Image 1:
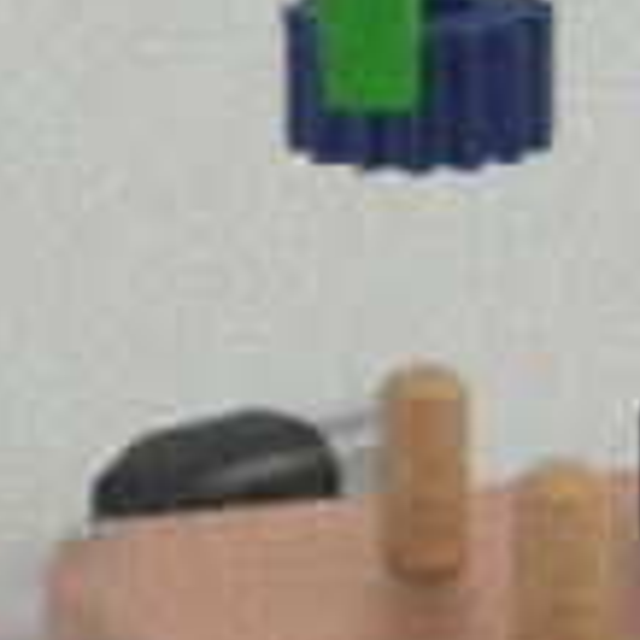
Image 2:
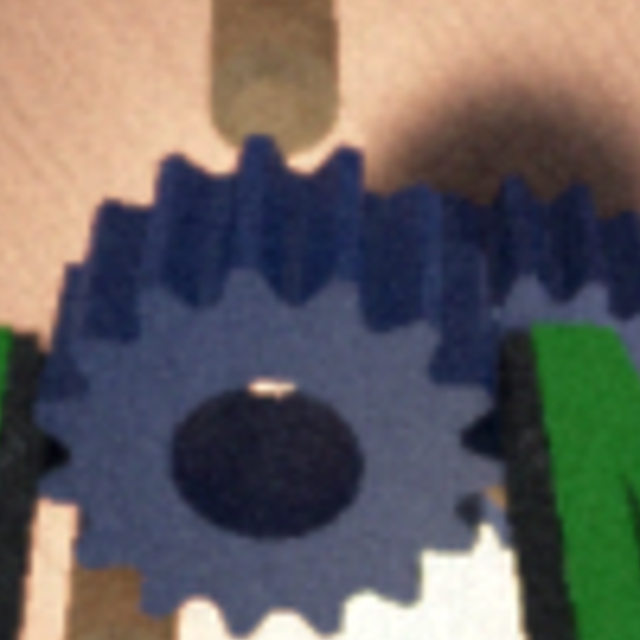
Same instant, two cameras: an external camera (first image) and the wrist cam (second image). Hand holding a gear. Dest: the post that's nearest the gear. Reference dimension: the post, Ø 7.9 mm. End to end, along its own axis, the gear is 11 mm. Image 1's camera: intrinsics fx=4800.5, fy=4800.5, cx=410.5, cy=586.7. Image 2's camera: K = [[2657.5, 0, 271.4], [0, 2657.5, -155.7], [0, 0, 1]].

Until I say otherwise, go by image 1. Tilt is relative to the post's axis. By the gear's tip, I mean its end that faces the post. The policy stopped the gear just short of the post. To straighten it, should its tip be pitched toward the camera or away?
Its tip should be pitched toward the camera.
